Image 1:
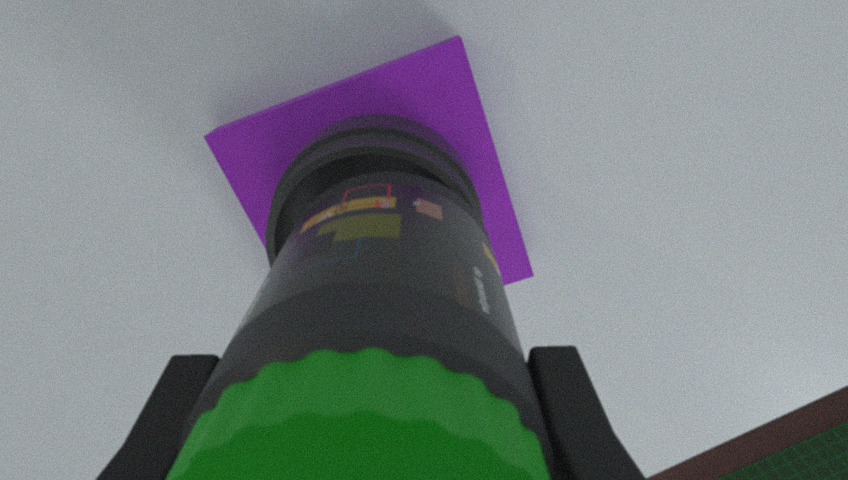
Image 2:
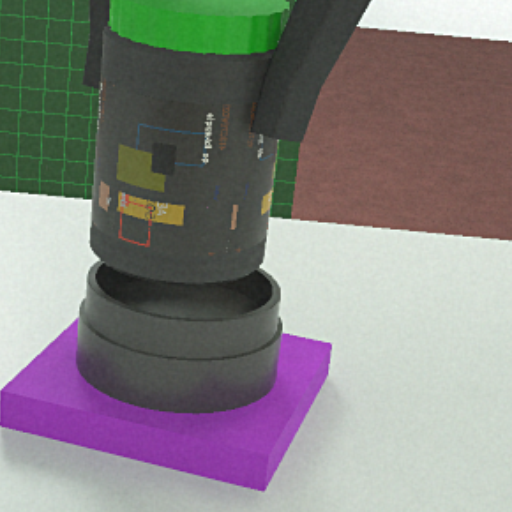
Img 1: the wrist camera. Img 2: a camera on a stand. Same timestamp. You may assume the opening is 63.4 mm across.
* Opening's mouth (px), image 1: [374, 250]
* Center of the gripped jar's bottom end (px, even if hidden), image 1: [391, 267]
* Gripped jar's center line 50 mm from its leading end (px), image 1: [379, 376]
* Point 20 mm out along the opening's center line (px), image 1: [369, 282]
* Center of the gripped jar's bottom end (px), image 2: [176, 252]
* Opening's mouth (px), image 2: [184, 281]
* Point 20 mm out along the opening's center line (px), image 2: [189, 228]
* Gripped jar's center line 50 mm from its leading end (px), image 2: [189, 117]
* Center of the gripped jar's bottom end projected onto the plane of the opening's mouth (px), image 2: [174, 275]
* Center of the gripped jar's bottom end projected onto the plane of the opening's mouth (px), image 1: [392, 254]
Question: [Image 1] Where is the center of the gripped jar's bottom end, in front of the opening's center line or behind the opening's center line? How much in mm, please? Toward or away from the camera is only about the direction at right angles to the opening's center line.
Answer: Behind, 0.6 mm
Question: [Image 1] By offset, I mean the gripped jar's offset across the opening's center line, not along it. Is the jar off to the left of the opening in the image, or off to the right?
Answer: It's off to the right.
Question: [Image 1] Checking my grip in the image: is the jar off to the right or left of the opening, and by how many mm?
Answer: Right, 5.8 mm
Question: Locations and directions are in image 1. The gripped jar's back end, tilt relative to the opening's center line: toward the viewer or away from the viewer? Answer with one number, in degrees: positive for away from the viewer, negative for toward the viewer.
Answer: -1
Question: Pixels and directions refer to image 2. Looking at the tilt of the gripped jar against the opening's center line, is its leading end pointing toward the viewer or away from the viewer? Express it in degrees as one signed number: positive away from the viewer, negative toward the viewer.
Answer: 1
